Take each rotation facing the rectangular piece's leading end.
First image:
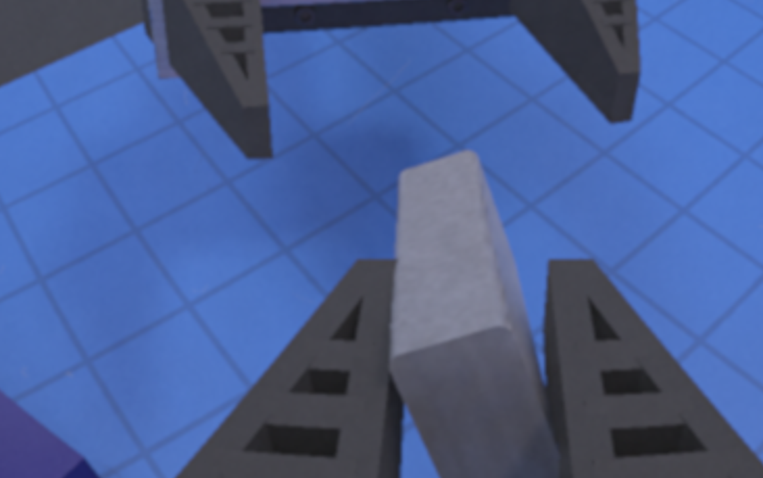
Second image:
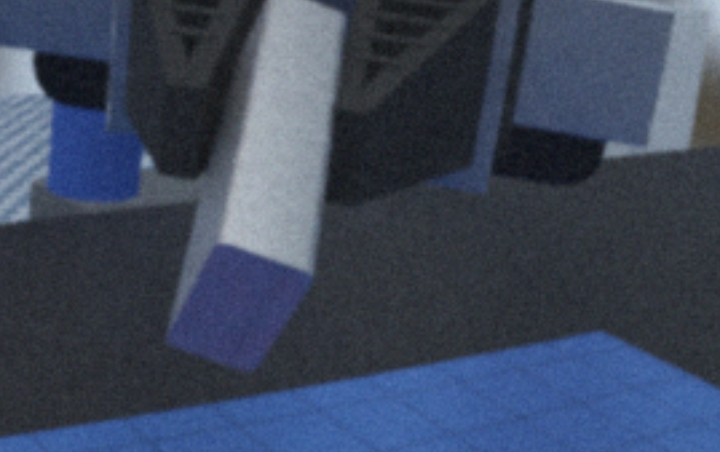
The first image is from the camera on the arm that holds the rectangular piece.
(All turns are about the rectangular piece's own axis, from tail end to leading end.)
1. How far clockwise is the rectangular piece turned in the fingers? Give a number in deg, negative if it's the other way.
18
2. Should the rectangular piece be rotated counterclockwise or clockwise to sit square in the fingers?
Counterclockwise
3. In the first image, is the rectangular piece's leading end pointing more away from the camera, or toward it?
Away
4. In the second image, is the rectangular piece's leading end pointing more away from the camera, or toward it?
Toward
